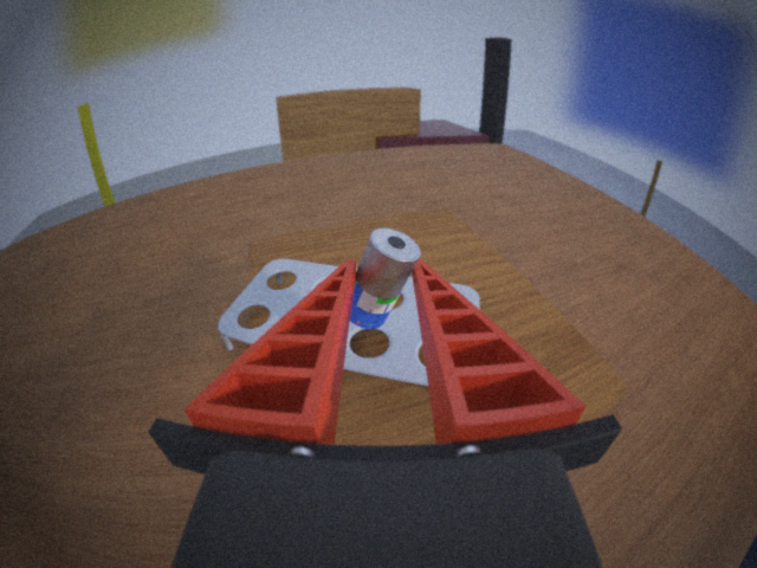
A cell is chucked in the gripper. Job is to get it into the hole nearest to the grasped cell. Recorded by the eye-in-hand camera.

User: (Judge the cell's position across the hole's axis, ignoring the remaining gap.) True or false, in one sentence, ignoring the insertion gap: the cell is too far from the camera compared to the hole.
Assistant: False, it is not too far from the camera.
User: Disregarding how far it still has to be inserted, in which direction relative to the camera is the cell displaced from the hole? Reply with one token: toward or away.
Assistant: toward
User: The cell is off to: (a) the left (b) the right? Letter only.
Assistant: a
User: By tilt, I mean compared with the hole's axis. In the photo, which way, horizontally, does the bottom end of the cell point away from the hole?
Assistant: Left
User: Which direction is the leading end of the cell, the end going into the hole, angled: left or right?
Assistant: left
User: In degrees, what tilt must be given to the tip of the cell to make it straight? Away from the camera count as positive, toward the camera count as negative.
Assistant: -4°
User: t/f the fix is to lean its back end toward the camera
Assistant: false
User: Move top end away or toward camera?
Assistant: away
